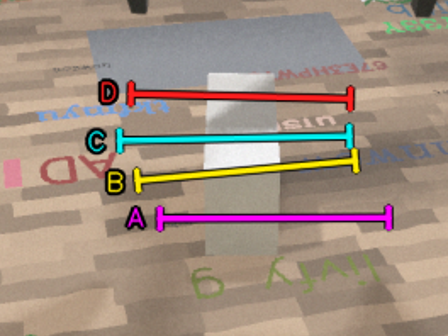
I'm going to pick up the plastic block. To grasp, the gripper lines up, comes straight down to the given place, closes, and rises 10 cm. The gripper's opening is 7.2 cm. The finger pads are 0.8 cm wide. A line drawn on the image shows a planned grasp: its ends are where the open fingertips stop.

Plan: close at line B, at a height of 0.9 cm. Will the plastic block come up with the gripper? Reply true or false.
true
